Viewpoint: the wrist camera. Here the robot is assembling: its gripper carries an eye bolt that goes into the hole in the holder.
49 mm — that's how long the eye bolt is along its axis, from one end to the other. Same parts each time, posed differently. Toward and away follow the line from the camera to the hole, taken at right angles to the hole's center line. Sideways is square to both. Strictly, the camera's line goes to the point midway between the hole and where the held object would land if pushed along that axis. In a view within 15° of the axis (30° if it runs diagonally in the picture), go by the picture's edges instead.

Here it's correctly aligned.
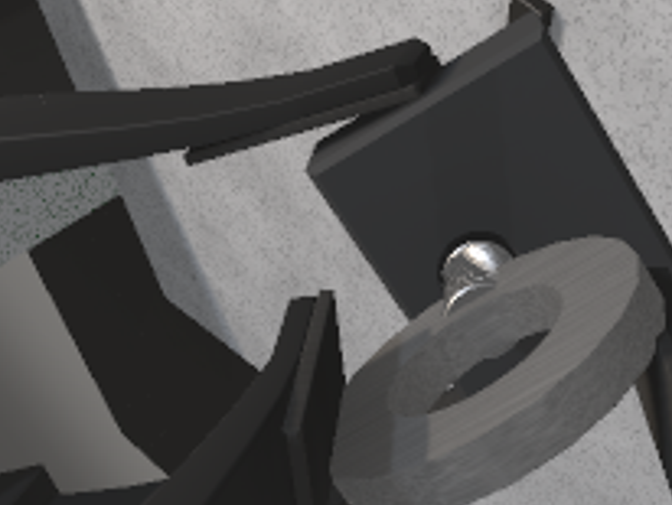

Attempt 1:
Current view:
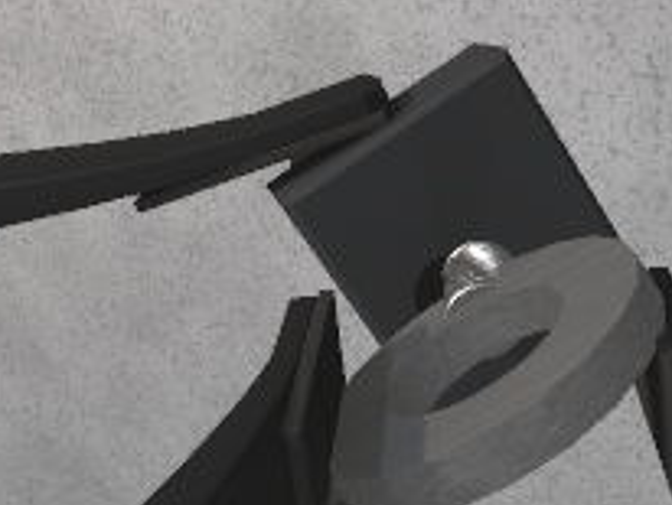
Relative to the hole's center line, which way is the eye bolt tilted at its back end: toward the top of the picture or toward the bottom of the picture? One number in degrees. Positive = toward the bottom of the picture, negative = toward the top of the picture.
+7
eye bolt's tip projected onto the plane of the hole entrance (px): (474, 270)
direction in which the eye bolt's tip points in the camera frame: [-0.06, -0.34, 0.94]

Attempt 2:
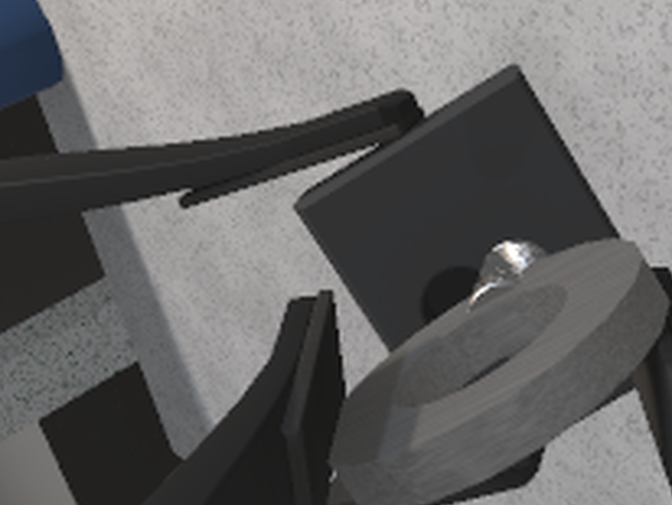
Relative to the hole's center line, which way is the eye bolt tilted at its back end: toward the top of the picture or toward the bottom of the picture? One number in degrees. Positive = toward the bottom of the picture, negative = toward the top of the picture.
+8
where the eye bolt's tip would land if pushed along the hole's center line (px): (517, 266)
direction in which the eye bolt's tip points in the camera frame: [0.09, -0.33, 0.94]

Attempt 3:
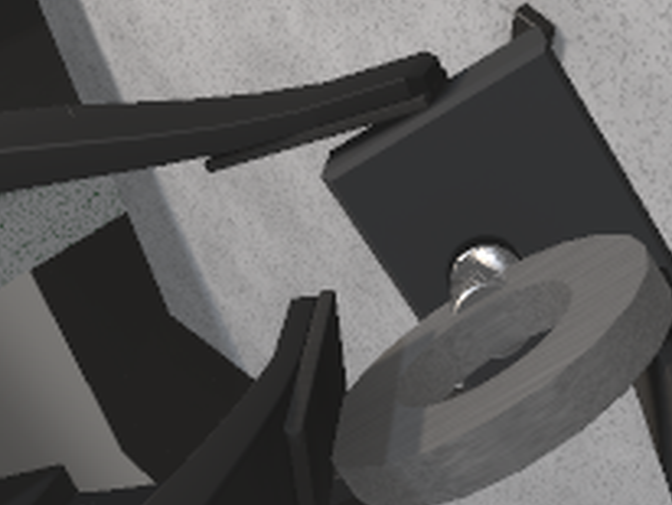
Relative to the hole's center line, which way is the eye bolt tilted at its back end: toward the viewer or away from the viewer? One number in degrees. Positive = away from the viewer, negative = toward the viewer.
-2
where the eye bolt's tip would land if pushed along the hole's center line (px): (485, 258)
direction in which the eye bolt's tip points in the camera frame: [-0.06, -0.30, 0.95]

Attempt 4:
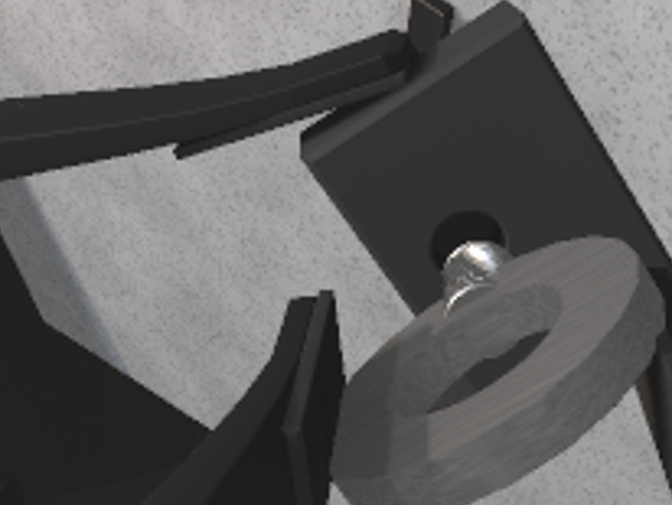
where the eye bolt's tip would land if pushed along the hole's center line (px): (468, 248)
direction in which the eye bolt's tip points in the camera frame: [-0.06, -0.34, 0.94]
